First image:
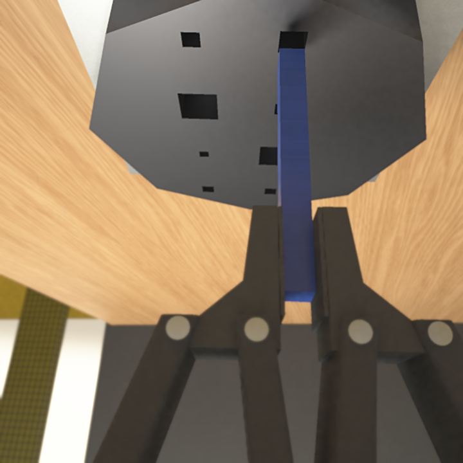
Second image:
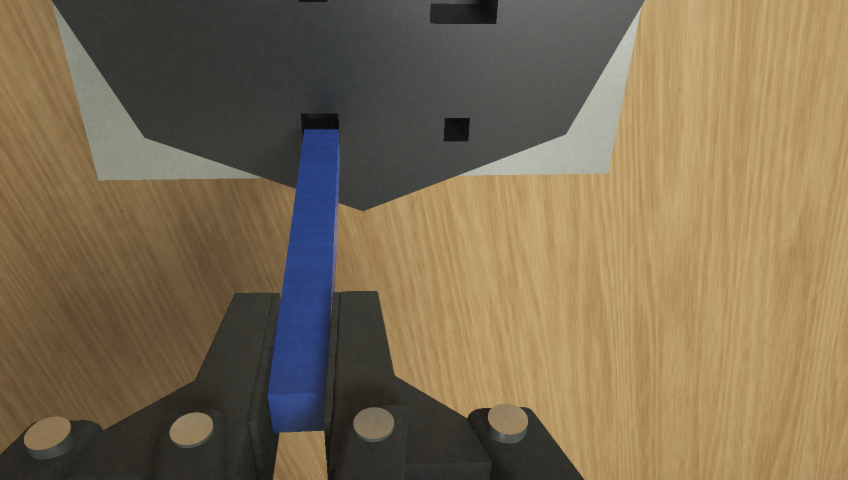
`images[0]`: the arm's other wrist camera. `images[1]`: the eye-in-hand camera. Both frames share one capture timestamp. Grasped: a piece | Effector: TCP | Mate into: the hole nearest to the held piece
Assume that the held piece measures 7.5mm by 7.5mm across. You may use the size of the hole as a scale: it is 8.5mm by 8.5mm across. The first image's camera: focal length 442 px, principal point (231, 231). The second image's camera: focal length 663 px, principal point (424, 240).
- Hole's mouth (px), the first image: (292, 42)
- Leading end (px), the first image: (290, 58)
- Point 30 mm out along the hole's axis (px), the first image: (293, 120)
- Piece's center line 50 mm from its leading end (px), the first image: (294, 200)
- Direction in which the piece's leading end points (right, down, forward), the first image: [0.04, -0.89, 0.45]
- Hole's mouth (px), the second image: (320, 130)
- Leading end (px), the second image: (322, 144)
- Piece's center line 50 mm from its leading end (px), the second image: (310, 287)
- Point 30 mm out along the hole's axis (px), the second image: (314, 192)
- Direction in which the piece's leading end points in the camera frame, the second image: [-0.09, -0.58, 0.81]
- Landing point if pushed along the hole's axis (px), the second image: (323, 132)
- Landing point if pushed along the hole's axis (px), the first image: (290, 41)
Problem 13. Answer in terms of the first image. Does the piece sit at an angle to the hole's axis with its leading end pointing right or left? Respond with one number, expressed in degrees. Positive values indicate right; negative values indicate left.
0
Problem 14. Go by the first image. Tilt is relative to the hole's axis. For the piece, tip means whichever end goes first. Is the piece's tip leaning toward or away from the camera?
It's leaning away from the camera.
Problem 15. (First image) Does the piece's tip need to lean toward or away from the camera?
It needs to lean toward the camera.
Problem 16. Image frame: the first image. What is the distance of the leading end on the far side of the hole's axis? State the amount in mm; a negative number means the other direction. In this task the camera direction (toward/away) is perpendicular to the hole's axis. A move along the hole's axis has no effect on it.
-0.4
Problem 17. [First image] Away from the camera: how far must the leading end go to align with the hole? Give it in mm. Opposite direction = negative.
+0.4
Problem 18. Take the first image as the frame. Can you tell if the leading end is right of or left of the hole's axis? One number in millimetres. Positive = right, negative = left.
-0.6
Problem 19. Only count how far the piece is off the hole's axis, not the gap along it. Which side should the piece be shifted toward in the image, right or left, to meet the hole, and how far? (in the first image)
Right, 0.6 mm
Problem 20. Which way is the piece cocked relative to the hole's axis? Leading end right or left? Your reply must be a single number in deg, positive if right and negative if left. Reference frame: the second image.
0
